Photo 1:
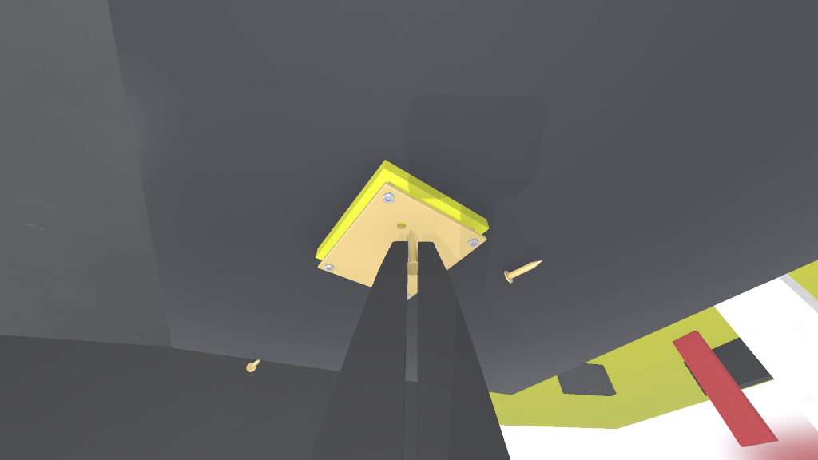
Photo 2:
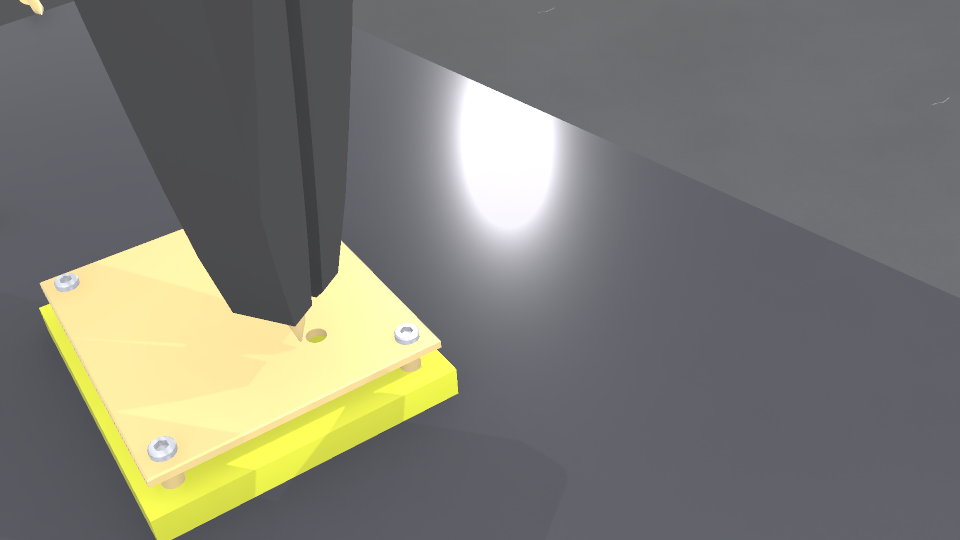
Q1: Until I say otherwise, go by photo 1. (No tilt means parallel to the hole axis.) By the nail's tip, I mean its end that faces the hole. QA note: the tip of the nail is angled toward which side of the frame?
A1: Left
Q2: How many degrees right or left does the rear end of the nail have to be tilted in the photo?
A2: 2° left.
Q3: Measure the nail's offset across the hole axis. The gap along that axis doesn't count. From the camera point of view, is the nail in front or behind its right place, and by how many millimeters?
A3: Behind, 1.2 mm
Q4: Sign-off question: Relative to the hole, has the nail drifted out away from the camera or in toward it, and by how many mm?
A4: Out away from the camera, 1.2 mm
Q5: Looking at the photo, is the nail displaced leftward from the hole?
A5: No
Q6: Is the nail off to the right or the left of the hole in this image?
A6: The right
